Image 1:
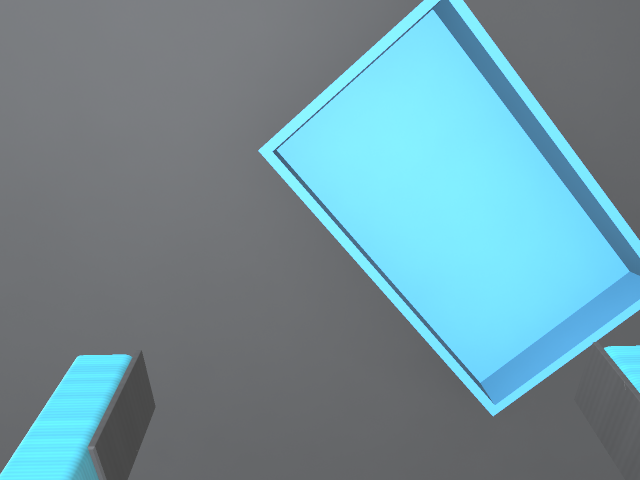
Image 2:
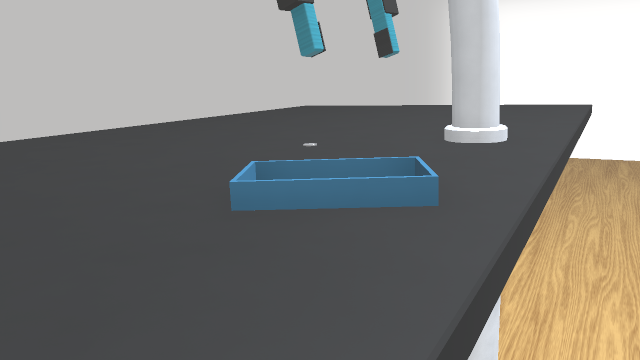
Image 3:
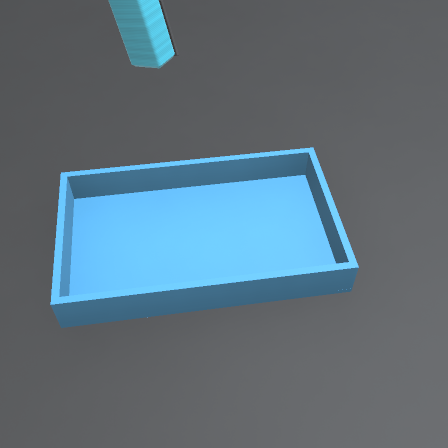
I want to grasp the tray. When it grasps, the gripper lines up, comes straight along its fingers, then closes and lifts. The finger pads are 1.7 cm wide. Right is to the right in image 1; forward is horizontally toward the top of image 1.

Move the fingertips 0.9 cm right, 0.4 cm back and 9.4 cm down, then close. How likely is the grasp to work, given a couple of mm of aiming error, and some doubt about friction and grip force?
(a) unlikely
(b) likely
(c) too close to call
a

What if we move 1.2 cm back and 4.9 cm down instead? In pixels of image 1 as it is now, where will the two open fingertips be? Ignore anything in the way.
[203, 337] and [496, 332]

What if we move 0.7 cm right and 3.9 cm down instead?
[216, 313] and [533, 307]

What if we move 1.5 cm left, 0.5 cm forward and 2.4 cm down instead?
[124, 317] and [480, 311]

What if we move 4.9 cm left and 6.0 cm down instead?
[68, 291] and [347, 286]

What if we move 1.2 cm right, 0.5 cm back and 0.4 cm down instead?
[208, 391] and [621, 384]
